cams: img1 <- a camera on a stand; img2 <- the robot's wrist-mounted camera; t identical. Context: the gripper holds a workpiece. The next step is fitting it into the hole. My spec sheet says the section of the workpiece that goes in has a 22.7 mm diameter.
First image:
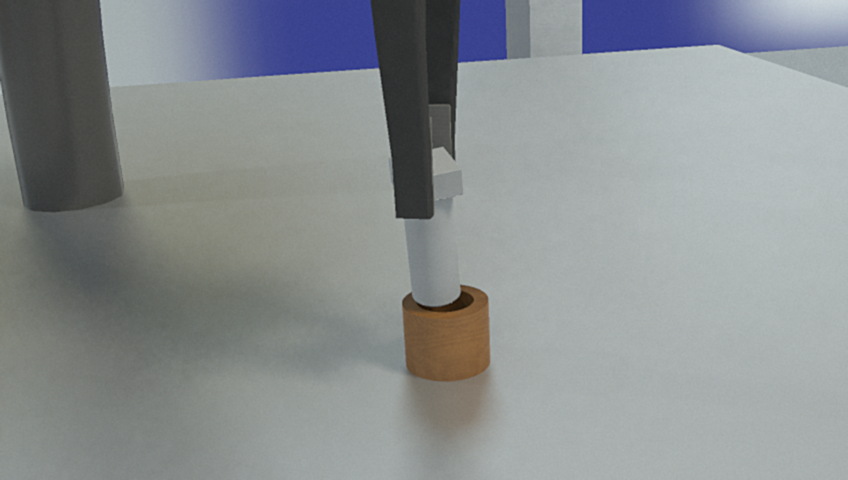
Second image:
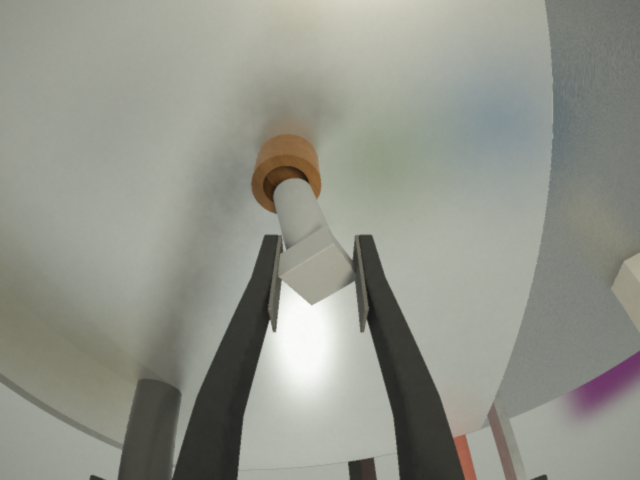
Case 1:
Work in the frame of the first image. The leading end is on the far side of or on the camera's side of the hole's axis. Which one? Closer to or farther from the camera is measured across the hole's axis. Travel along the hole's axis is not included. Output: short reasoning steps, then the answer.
The first image: leading end at (436, 295), hole at (445, 300)
The second image: leading end at (292, 194), hole at (286, 186)
Let g be the gap along the axis, d the offset away from the first image's camera, and s the offset to the right in the first image
s ≈ -3.8 mm
In the first image it looks 2.7 mm out along the axis: 0.92 g + 0.4 d = 2.7
In the second image it looks 3.9 mm across the axis (right is positive): -0.94 d - 0.35 s = 3.9
Solving: g = 4.1 mm, d = -2.7 mm
Answer: Camera's side
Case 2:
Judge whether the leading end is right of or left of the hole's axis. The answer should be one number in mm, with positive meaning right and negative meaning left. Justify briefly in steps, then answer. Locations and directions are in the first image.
Leading end at (436, 295), hole at (445, 300)
Gap along the axis ≈ 4.2 mm
Pushed straight in, it lands at (437, 303)
Its miss has a component of 8.2 px left
Scale that way ≈ 2.12 px/mm
Offset = 8.2 / 2.12 = 3.9 mm
Answer: -3.9
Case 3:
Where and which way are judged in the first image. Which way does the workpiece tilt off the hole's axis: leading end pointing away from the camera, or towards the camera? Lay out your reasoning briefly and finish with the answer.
If it were straight, the workpiece would be seen about 67° from end-on
It's seen about 57° from end-on
Its tail end leans 67 - 57 = 10° towards the camera, so its leading end points away from the camera
Answer: Away
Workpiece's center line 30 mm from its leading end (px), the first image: (431, 239)
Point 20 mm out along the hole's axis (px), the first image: (443, 261)
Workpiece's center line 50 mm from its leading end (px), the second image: (311, 250)
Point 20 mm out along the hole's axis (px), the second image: (285, 205)
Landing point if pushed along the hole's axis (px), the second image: (292, 190)
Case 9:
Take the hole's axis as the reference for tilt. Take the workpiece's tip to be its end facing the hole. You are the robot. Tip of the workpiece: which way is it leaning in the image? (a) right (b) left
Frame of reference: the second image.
b
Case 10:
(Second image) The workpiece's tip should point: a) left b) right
b
